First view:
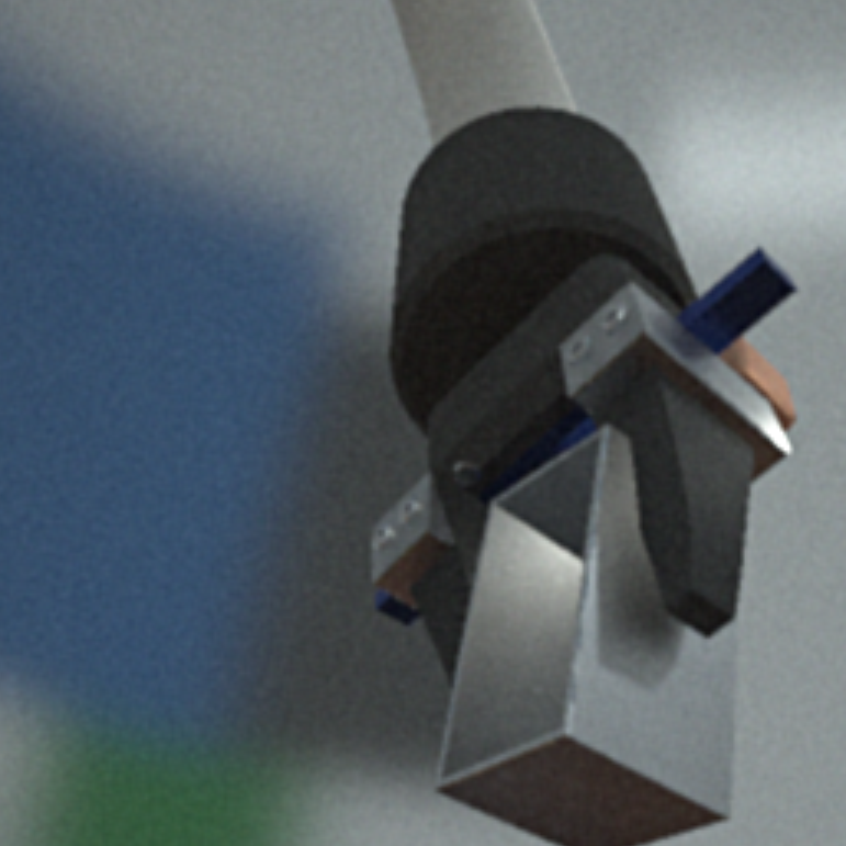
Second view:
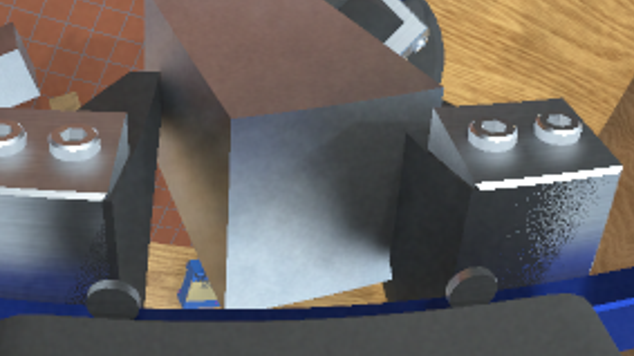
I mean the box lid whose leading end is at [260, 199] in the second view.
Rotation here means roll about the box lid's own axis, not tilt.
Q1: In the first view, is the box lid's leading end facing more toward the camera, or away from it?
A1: Toward
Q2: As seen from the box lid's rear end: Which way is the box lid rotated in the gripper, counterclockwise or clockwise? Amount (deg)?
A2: 16.1° counterclockwise
